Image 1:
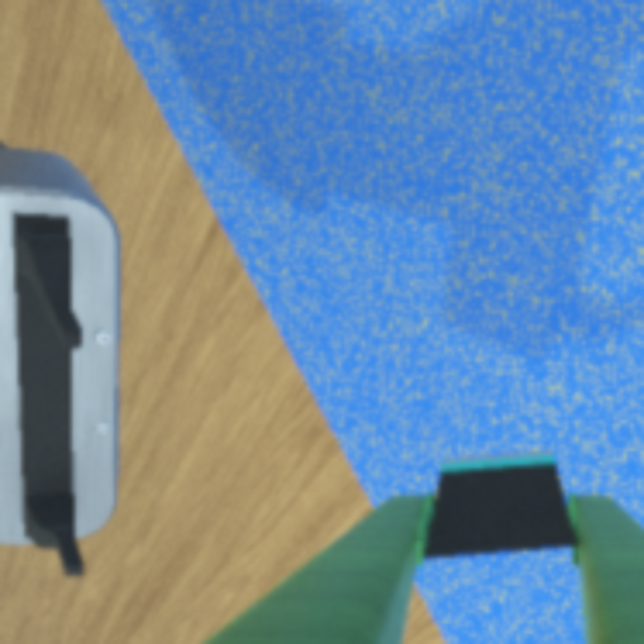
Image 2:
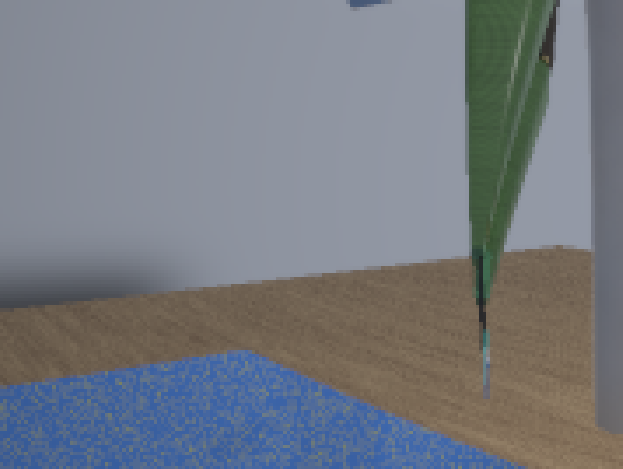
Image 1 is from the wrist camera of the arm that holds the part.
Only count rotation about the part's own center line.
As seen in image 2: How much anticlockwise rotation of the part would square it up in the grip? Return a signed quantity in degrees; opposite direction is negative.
4
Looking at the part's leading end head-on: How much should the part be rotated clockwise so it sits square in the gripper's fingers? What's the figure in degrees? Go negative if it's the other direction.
-4
